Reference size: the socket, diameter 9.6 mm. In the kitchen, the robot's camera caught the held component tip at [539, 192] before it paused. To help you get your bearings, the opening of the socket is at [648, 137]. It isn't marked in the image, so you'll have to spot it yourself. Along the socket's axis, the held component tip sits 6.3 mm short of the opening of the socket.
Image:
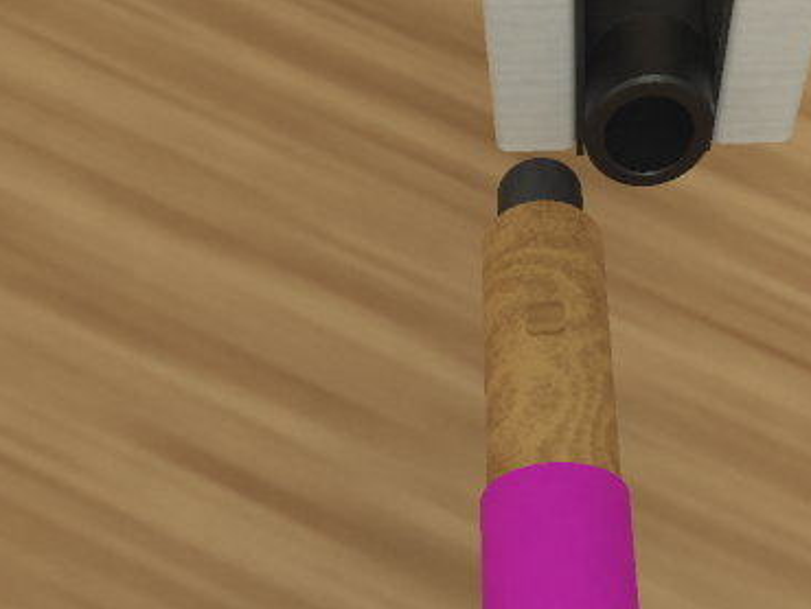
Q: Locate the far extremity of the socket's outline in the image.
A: [646, 173]
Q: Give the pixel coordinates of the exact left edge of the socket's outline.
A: [603, 140]
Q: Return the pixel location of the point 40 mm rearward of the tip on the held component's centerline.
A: [556, 529]
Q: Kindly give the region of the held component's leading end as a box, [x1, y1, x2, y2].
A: [499, 157, 579, 223]
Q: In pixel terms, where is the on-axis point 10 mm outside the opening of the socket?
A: [651, 212]
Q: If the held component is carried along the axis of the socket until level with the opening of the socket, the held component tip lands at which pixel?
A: [539, 146]
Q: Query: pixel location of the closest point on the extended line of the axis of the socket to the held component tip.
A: [650, 183]
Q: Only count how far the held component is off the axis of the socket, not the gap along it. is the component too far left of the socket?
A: yes
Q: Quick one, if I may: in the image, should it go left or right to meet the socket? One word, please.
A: right
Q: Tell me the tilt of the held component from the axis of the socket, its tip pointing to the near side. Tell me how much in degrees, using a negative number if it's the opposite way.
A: -1
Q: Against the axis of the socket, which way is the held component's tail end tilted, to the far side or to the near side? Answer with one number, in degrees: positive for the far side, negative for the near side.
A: -1
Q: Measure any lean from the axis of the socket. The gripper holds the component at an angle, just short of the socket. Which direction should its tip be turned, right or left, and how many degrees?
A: Right, 3 degrees
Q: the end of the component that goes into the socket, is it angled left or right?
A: left
